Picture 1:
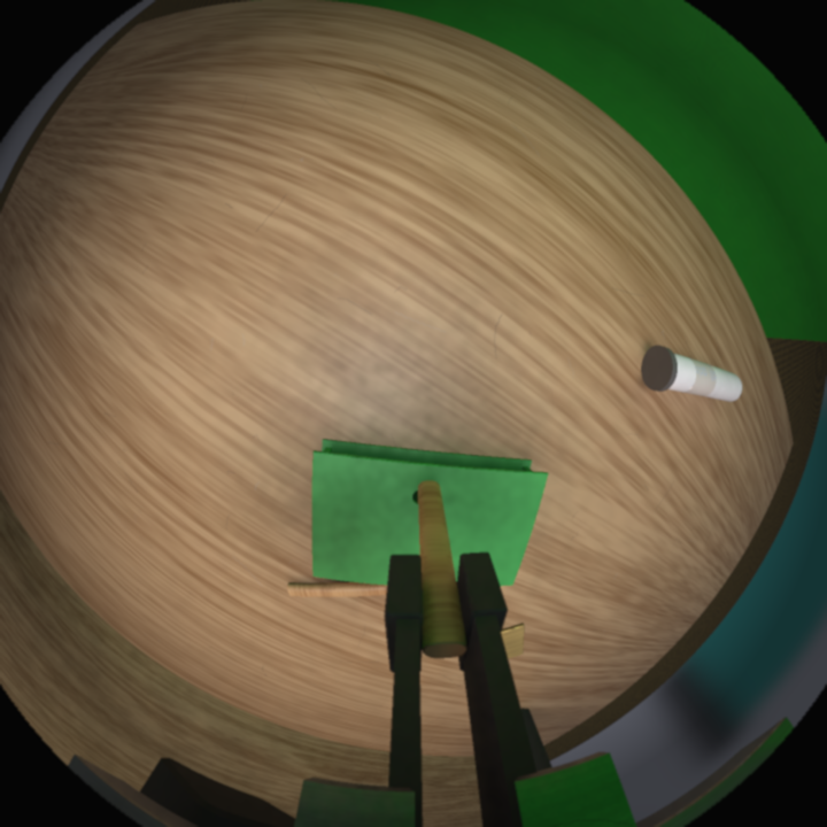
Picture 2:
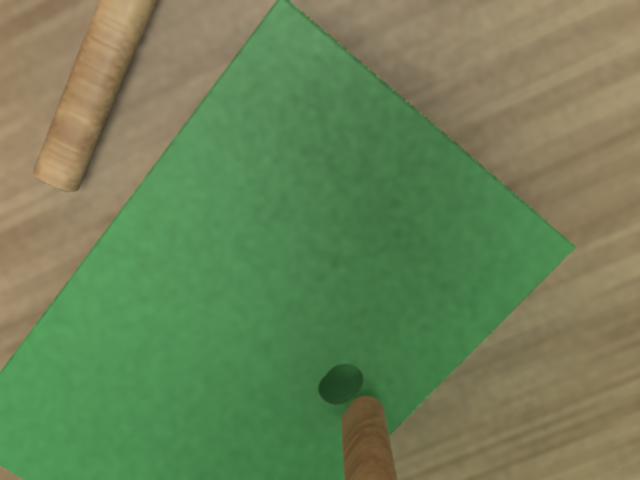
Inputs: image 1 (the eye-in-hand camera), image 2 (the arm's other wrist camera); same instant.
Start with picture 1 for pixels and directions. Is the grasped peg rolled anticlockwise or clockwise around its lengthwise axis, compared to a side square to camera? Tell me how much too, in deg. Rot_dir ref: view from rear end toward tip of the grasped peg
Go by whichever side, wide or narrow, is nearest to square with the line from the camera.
Clockwise, 6 degrees
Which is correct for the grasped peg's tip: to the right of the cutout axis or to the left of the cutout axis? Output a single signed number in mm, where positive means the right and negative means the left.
3.6
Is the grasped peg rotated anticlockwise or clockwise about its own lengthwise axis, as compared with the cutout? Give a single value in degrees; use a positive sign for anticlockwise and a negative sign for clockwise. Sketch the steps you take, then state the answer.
Across its tip, its midline runs from x=418, y=487 to x=440, y=487
Matched to the cutout, that would run from x=418, y=486 to x=439, y=489
So it's rolled about 8° anticlockwise
Answer: 8
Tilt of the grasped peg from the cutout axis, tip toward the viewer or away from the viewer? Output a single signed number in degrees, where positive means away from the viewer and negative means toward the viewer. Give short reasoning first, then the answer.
If it were straight, the grasped peg would be seen about 25° from end-on
It's seen about 27° from end-on
Its rear end leans 27 - 25 = 2° away from the viewer, so its tip points toward the viewer
Answer: -2
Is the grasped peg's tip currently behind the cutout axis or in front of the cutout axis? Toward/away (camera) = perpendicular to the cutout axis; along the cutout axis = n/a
In front
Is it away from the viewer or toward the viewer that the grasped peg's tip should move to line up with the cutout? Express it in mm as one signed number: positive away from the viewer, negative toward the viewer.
5.5
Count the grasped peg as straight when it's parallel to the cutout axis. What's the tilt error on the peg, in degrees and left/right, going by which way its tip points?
5° right
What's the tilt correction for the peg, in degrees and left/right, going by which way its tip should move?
5° left
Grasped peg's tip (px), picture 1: x=429, y=487
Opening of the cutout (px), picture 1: x=423, y=497
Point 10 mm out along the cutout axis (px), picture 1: x=425, y=507
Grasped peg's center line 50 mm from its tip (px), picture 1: x=436, y=566
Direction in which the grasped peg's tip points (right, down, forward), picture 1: [0.00, -0.23, 0.97]
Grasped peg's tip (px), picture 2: x=362, y=416
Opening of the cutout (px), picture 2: x=340, y=384
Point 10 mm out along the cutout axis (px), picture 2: x=342, y=413
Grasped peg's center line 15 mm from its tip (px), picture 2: x=367, y=459
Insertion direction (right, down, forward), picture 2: [-0.01, -0.32, 0.95]
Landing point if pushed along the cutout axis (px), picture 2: x=361, y=406
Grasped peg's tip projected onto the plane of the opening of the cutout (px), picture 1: x=428, y=484
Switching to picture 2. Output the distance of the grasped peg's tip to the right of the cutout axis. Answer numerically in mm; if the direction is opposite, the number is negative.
3.6
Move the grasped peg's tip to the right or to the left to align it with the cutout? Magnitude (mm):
Left, 3.6 mm
